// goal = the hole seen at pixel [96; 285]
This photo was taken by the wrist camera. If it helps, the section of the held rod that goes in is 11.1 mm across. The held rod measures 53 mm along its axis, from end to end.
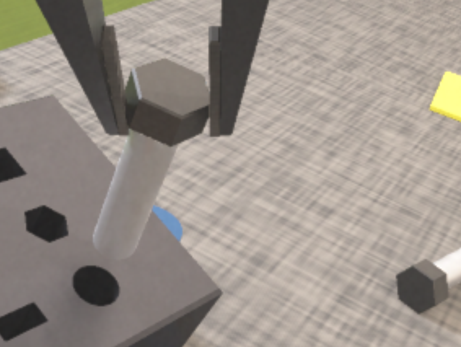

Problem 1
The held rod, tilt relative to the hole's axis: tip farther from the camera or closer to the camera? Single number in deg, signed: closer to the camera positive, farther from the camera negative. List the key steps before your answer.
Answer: If it were straight, the held rod would be seen about 45° from end-on
It's seen about 40° from end-on
Its tail end leans 45 - 40 = 5° closer to the camera, so its tip points farther from the camera
Answer: -5
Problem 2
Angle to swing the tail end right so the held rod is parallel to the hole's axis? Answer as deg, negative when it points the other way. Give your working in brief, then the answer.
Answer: Tip at (114, 242)
50 mm back along its center line: (169, 96)
If it were straight, that would be at (197, 97)
The difference has a component of 24.5 px left
At about 4.8 px/mm, that's 24.5 / 4.8 = 5.1 mm
Its tail end leans asin(5.1 / 50) = 6° that way, so its tip points right
Answer: +6
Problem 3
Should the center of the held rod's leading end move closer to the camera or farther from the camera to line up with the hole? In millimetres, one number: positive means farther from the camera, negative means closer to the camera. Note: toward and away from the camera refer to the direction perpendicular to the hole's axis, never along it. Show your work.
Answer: Tip at (114, 242), hole at (96, 285)
Gap along the axis ≈ 8.3 mm
Pushed straight in, it lands at (102, 262)
Its miss has a component of 22.8 px farther from the camera
Scale that way ≈ 2.98 px/mm
Offset = 22.8 / 2.98 = 7.7 mm
Answer: -7.7
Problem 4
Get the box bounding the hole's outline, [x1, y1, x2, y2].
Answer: [72, 265, 119, 306]
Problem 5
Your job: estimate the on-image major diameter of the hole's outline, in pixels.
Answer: 50 px
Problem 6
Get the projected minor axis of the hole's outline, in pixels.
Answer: 38 px
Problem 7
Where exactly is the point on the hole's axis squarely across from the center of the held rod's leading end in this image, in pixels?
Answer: (107, 265)
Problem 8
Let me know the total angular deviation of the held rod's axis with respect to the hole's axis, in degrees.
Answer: 8°
